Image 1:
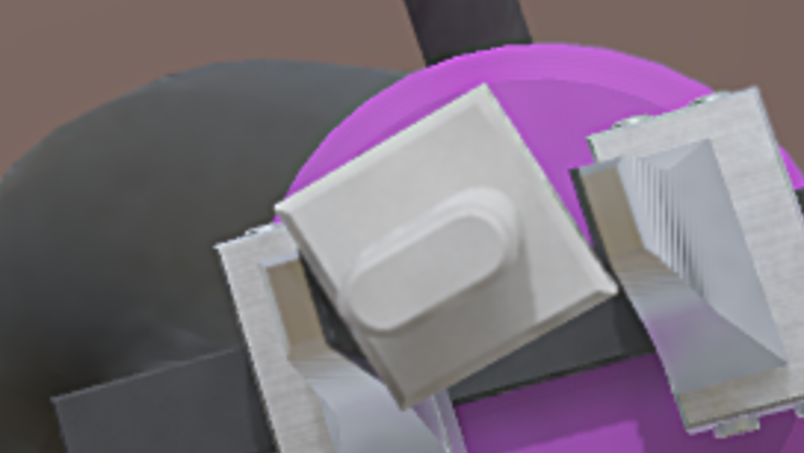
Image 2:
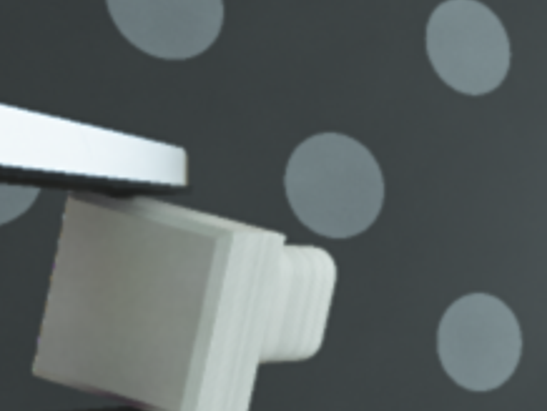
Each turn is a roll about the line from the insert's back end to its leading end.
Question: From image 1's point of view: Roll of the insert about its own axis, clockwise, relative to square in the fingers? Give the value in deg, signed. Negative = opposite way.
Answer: -13.8

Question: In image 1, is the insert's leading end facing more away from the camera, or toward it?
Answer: toward

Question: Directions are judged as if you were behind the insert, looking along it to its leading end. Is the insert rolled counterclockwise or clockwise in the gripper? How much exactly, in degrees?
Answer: clockwise, 13.8°

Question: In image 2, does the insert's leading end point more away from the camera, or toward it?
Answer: away

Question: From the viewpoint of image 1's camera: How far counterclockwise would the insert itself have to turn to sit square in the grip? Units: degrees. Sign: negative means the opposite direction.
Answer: -13.8

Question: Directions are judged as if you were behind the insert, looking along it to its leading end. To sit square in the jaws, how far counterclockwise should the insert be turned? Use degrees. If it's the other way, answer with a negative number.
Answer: +13.8
